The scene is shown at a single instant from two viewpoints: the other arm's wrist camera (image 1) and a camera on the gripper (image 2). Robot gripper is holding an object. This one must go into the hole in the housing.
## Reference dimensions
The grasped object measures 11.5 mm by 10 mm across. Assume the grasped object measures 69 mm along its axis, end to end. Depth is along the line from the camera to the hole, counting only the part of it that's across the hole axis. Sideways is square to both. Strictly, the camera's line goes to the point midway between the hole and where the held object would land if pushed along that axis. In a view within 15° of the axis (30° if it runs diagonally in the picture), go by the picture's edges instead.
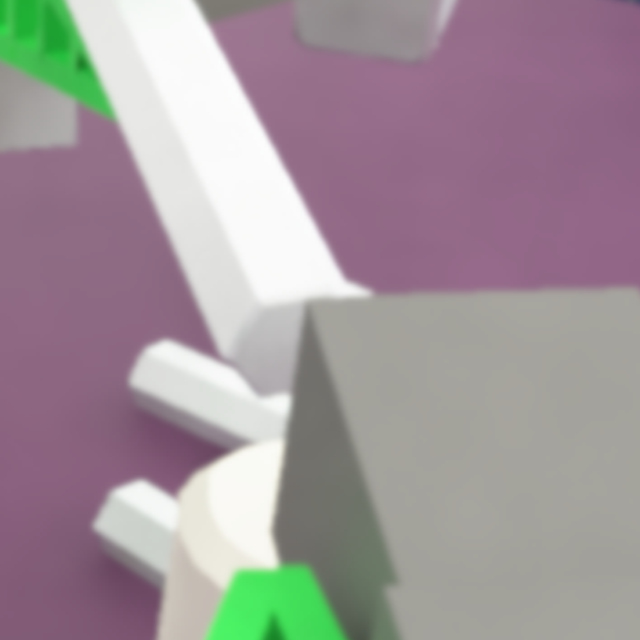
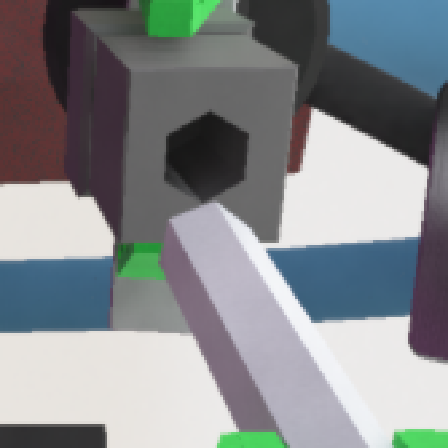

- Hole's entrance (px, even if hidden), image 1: (442, 412)
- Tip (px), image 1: (297, 346)
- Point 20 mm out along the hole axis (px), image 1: (384, 264)
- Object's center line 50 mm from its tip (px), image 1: (150, 46)
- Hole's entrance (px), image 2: (206, 157)
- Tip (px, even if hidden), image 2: (202, 244)
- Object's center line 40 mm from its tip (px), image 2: (287, 395)
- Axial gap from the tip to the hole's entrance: 11.8 mm
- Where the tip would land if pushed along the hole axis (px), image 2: (184, 219)
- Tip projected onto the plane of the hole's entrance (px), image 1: (326, 438)
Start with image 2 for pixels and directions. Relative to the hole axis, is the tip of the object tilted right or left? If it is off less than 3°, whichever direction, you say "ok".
ok
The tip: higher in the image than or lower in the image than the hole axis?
Lower
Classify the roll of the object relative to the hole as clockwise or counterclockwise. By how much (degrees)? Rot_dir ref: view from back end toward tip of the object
Clockwise, 7.4°
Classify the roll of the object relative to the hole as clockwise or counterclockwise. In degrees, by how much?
Clockwise, 7.4°
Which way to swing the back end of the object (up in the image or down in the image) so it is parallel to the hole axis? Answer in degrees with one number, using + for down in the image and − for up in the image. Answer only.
-6.2
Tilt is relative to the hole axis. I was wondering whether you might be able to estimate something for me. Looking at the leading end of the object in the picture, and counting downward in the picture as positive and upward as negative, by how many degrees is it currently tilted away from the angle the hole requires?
-6.2°
